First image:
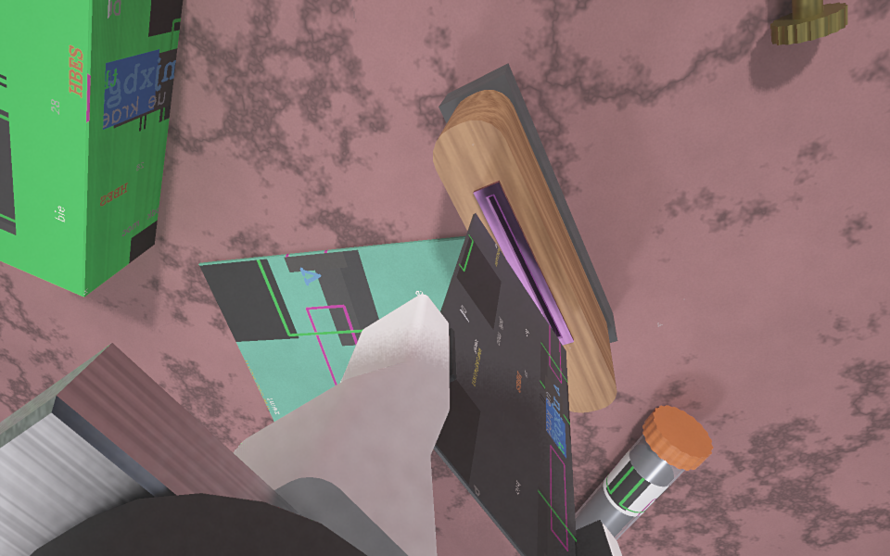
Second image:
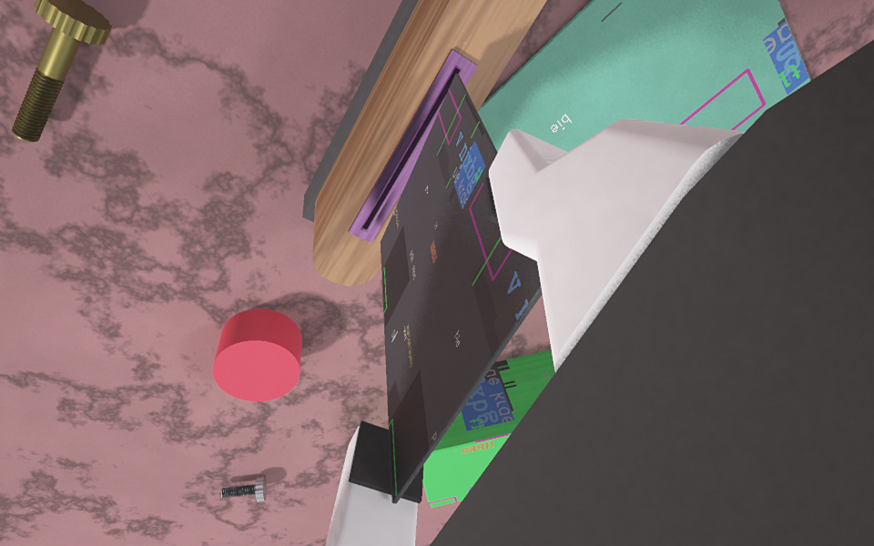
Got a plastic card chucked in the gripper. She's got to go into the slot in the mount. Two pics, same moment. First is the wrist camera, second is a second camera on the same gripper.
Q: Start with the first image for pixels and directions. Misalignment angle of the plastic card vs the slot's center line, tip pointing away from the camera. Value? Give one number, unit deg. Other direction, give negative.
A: 4

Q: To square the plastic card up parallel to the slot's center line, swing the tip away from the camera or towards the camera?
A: towards

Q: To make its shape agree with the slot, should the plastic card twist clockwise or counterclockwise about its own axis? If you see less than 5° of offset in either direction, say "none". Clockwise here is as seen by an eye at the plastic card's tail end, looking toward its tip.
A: clockwise

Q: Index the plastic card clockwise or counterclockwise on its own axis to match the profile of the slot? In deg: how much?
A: clockwise, 8°

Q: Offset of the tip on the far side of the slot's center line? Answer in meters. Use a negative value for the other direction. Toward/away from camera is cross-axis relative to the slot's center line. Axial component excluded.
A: 0.001

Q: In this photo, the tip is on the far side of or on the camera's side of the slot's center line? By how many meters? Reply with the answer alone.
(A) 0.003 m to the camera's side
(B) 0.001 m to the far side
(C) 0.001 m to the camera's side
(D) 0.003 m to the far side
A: B
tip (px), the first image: (522, 285)
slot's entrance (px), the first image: (526, 272)
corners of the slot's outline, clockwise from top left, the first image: (489, 200), (494, 198), (560, 335), (555, 336)
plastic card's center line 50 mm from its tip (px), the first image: (513, 390)
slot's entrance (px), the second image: (408, 155)
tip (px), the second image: (415, 165)
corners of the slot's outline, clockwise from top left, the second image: (454, 70), (459, 73), (368, 228), (363, 226)
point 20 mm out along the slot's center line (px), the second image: (417, 184)
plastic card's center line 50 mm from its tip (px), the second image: (435, 269)
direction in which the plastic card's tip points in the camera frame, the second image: [-0.10, -0.60, 0.80]
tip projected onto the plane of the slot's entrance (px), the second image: (412, 156)
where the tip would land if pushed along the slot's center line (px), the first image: (522, 274)

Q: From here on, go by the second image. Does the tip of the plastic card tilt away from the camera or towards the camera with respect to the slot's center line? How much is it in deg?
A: towards, 1°

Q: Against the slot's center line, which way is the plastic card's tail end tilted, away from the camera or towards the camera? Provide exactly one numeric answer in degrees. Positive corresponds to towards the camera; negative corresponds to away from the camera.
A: -1

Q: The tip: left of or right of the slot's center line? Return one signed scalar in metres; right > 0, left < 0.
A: 0.001
